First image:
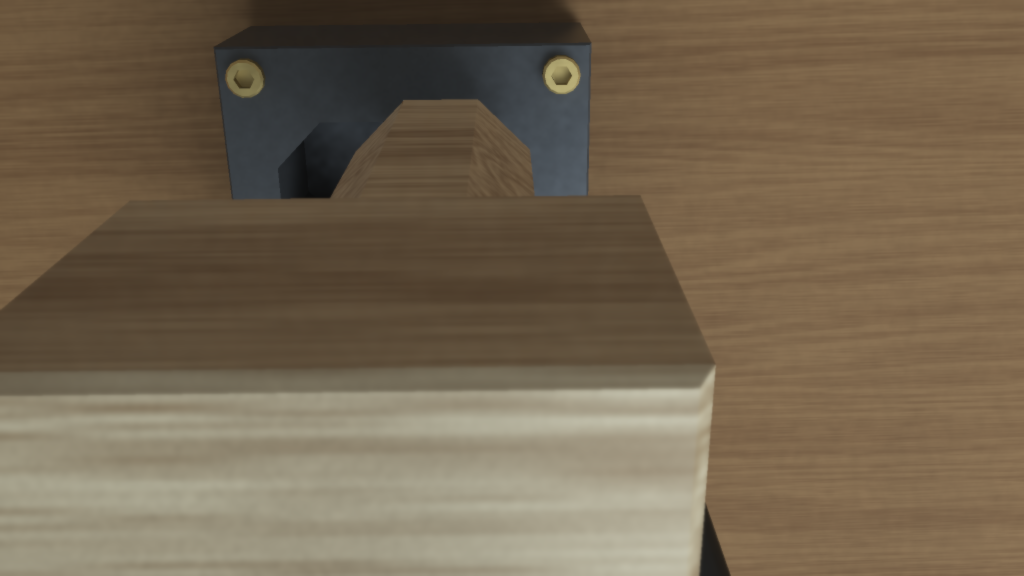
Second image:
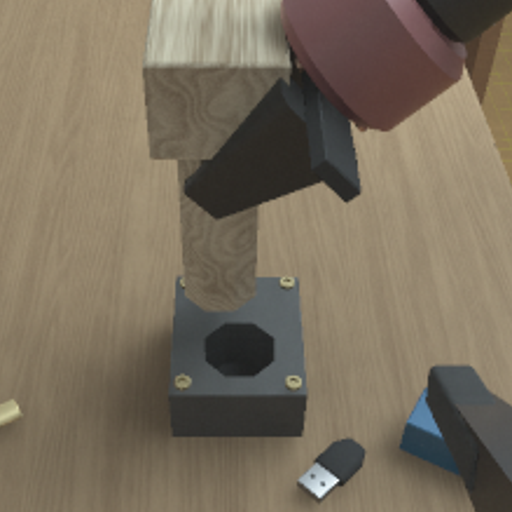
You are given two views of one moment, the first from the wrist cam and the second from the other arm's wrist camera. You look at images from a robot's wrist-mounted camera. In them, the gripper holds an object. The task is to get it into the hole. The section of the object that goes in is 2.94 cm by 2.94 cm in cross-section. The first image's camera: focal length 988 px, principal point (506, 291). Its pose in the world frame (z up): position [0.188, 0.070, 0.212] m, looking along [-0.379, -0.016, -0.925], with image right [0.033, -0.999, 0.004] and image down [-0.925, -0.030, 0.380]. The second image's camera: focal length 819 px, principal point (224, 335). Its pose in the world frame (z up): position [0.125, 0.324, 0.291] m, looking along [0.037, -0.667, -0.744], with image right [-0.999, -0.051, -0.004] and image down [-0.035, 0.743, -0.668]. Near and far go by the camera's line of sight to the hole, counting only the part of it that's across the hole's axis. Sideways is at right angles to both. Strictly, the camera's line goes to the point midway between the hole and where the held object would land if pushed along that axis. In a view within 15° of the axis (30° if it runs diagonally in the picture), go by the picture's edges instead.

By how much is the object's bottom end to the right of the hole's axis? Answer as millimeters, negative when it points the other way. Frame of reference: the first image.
13.8
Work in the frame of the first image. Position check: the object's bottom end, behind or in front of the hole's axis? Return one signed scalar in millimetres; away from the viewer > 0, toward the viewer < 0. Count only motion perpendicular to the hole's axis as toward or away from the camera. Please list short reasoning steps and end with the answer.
The first image: tip at (444, 185), hole at (358, 198)
The second image: tip at (220, 285), hole at (239, 349)
Let g be the gap along the axis, d the offset away from the first image's camera, and s the offset to the right in the first image
s ≈ 13.8 mm
In the first image it looks -8.2 mm out along the axis: 0.32 g + 0.94 d - 0.1 s = -8.2
In the second image it looks 26.4 mm out along the axis: 0.66 g - 0.26 d + 0.71 s = 26.4
Solving: g = 19.7 mm, d = -13.9 mm
Answer: -13.9
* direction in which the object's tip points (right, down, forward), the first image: [0.00, -0.38, 0.93]
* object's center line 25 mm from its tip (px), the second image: (219, 240)
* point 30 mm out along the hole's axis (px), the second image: (240, 299)
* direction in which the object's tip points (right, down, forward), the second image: [0.00, 0.67, 0.74]
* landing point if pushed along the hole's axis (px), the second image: (220, 318)
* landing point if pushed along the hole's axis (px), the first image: (449, 156)
